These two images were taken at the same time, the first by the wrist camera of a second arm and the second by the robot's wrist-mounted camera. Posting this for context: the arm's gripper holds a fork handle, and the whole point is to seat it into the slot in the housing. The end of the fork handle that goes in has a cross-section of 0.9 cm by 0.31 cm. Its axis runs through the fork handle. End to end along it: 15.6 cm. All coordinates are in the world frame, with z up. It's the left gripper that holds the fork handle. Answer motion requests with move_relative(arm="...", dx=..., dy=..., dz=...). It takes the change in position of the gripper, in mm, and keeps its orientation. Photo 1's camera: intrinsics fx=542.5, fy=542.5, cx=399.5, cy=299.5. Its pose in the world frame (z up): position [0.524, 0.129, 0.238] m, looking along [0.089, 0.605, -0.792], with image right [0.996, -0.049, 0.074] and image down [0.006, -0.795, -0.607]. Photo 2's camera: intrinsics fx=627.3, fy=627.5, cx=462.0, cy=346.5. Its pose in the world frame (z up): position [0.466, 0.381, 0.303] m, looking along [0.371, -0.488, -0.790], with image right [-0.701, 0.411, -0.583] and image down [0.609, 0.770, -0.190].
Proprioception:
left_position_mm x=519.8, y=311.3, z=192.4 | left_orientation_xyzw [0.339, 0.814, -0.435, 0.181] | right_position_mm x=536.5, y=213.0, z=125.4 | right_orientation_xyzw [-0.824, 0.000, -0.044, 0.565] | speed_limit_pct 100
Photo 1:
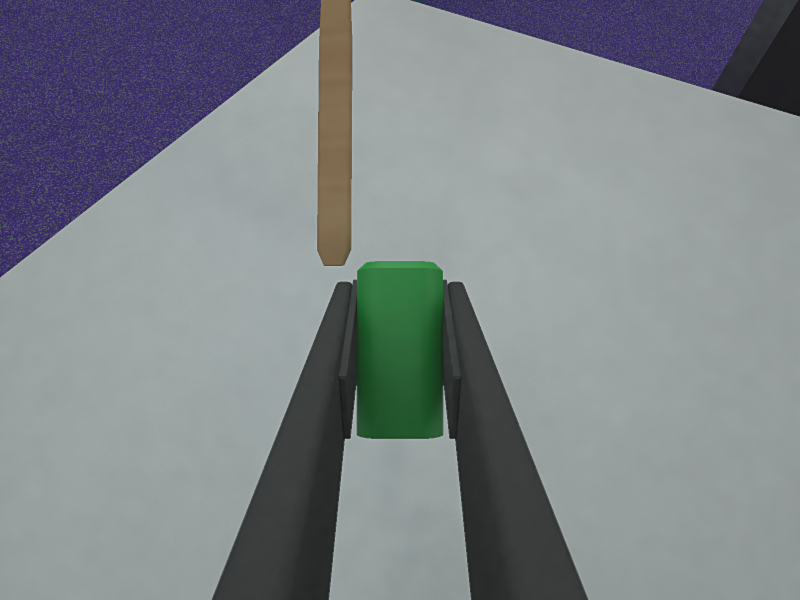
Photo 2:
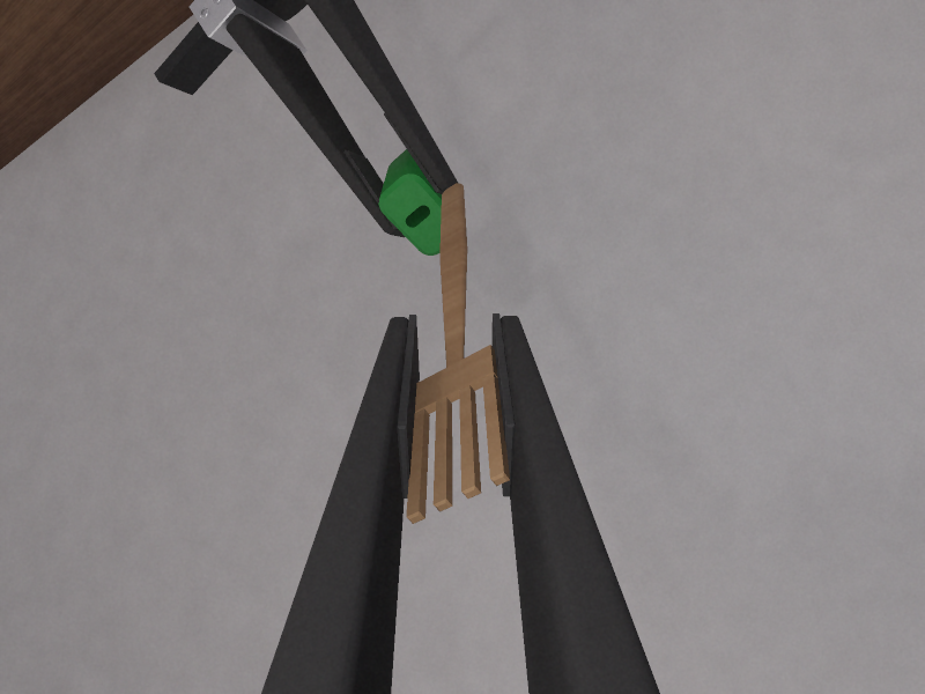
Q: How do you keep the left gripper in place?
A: move_relative(arm="left", dx=0.0, dy=0.0, dz=0.0)
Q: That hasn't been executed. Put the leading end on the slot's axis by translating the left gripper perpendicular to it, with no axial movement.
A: move_relative(arm="left", dx=17.3, dy=-1.0, dz=1.5)
